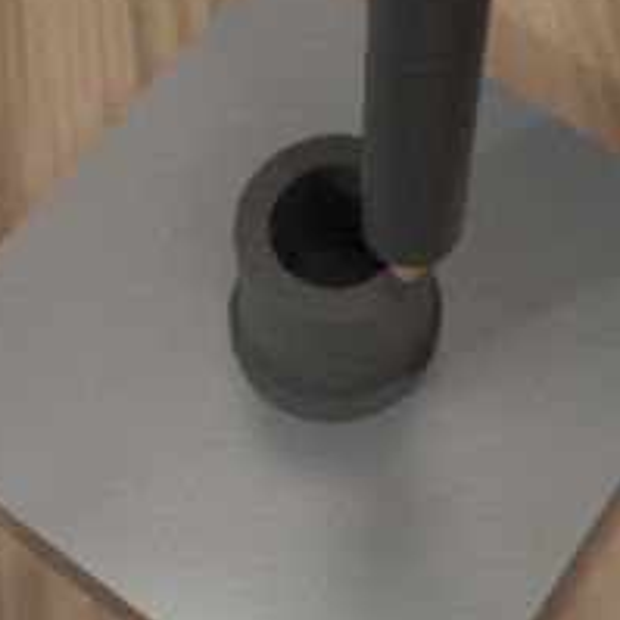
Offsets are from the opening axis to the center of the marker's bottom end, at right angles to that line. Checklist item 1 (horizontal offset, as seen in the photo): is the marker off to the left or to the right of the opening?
Right
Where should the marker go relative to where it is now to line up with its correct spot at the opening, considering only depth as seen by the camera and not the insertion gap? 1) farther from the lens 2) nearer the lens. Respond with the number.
1
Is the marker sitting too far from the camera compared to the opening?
No
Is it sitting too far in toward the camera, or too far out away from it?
Too far in toward the camera
